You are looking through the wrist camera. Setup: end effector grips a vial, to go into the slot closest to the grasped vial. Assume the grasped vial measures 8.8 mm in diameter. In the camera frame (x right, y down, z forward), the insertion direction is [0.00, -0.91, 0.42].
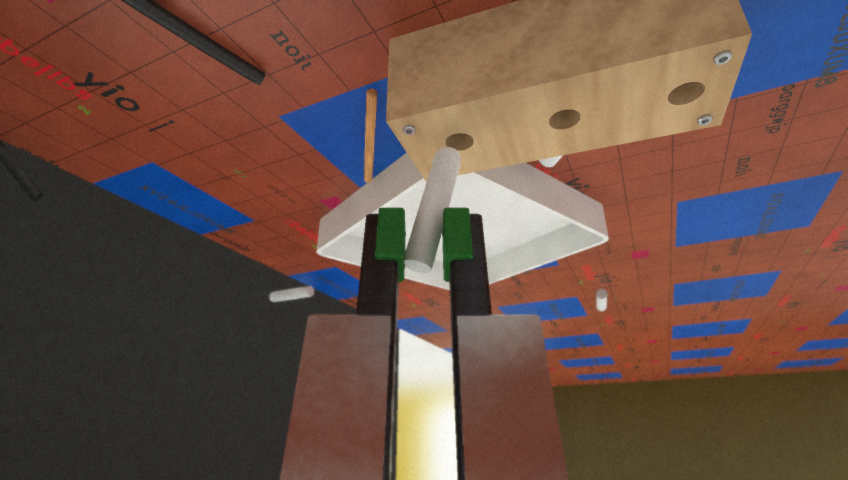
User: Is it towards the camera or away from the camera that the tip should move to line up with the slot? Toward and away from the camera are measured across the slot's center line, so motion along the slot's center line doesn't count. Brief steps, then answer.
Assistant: Tip at [450, 149], slot at [459, 142]
Gap along the axis ≈ 3.7 mm
Pushed straight in, it lands at [450, 140]
Its miss has a component of 2.2 px towards the camera
Scale that way ≈ 1.86 px/mm
Offset = 2.2 / 1.86 = 1.2 mm
So: away

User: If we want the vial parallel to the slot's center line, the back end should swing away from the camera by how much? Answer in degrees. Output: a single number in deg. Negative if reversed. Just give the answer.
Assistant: +1

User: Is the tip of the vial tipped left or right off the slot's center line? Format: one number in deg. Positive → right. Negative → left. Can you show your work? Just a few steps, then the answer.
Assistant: Tip at [450, 149]
30 mm back along its center line: [427, 230]
If it were straight, that would be at [452, 233]
The difference has a component of 25.4 px left
At about 3.37 px/mm, that's 25.4 / 3.37 = 7.5 mm
Its back end leans asin(7.5 / 30) = 14° that way, so its tip points right
So: +14
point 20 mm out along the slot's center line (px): [461, 194]
